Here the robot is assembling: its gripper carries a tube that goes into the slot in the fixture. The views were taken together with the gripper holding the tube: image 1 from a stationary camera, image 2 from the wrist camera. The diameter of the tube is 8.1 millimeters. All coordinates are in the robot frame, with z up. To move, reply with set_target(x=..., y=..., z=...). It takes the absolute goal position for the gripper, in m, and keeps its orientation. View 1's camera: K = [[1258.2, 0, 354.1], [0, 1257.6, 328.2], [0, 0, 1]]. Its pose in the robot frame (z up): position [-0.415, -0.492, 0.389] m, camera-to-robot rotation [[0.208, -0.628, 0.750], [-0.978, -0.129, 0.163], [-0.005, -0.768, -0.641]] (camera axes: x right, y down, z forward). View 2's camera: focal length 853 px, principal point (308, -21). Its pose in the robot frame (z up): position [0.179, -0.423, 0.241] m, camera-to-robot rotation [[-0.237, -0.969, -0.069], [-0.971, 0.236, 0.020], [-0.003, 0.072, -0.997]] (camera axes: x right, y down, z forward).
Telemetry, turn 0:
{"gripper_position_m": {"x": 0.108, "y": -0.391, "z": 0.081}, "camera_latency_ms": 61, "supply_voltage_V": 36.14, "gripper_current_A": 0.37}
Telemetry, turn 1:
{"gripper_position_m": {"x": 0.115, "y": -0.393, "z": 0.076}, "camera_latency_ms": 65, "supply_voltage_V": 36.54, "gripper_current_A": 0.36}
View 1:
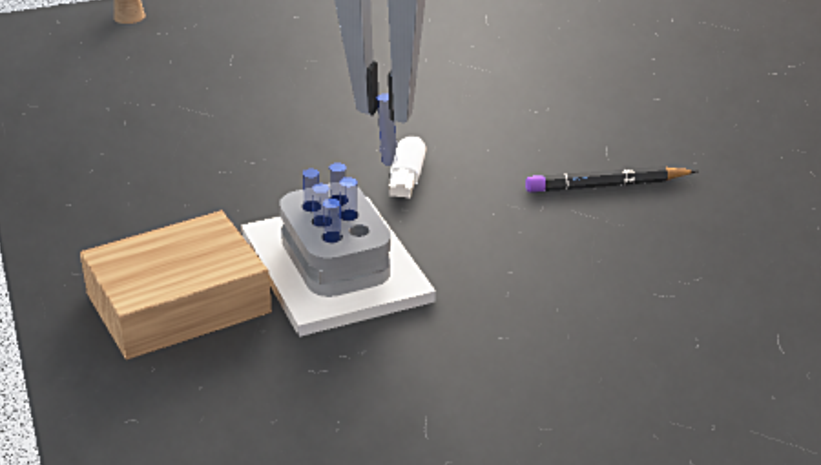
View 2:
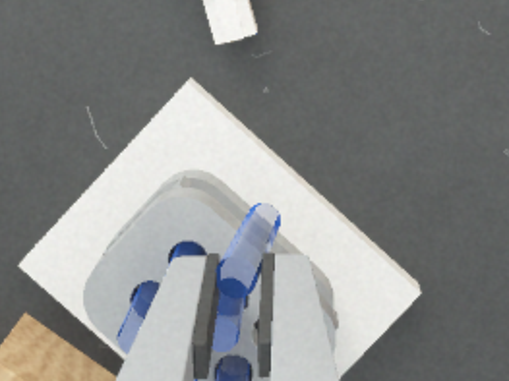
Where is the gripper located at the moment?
{"x": 0.115, "y": -0.393, "z": 0.076}
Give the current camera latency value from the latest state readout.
65 ms
